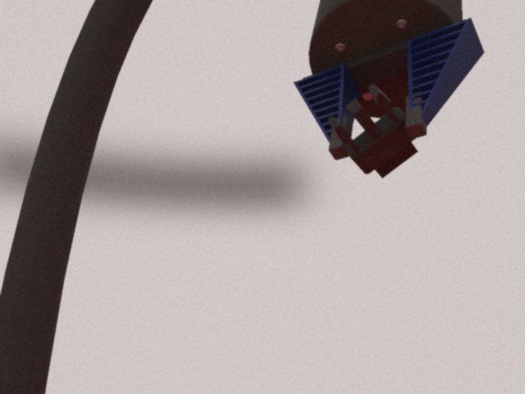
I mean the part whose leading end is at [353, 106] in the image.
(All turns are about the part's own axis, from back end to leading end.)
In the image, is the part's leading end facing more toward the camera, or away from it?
toward
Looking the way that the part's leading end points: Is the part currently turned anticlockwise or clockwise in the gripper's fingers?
clockwise
